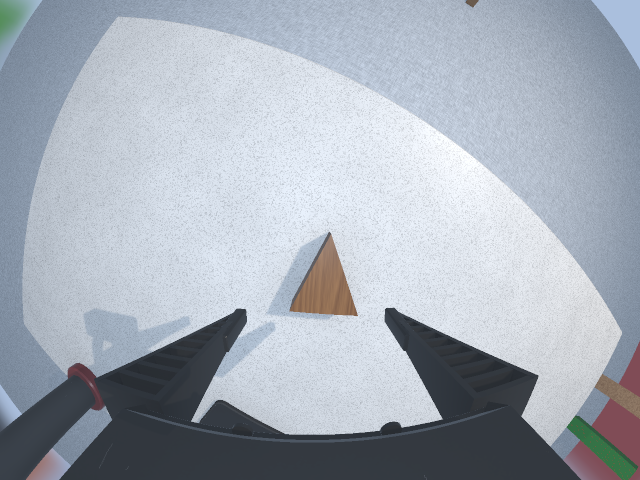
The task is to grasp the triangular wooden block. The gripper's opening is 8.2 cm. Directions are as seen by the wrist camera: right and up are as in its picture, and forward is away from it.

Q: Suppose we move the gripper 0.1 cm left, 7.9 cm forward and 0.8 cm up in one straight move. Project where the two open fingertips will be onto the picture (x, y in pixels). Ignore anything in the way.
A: [269, 281] and [361, 281]

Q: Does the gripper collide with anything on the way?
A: No.
